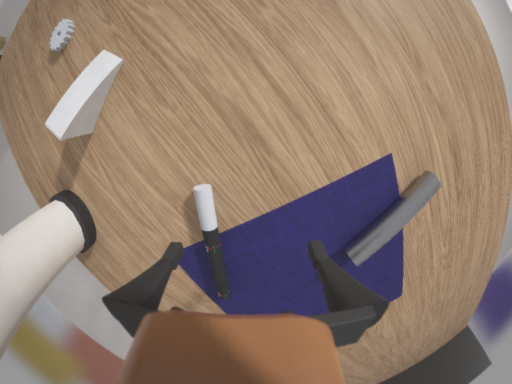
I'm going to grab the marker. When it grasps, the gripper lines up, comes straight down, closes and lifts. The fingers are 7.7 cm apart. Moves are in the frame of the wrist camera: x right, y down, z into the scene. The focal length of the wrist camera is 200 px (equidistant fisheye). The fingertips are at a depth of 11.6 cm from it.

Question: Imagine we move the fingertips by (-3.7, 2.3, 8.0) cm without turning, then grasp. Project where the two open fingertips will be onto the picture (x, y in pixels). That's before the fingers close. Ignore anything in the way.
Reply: (178, 246) and (250, 248)

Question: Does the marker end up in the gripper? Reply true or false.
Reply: true

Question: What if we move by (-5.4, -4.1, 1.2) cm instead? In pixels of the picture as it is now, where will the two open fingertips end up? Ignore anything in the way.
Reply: (124, 183) and (220, 179)

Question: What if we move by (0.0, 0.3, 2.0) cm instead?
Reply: (193, 244) and (300, 243)
